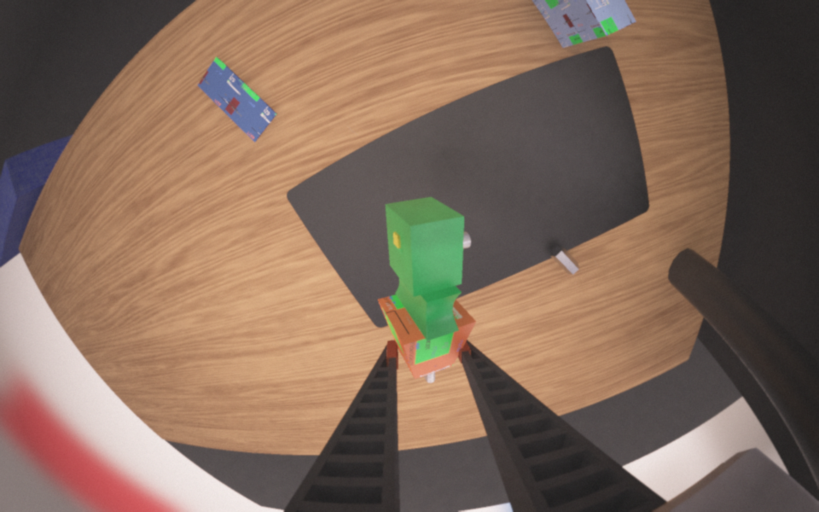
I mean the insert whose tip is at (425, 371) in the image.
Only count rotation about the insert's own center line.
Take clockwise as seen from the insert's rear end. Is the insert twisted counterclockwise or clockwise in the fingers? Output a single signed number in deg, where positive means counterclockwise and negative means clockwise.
18.6
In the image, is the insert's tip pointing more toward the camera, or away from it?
Away
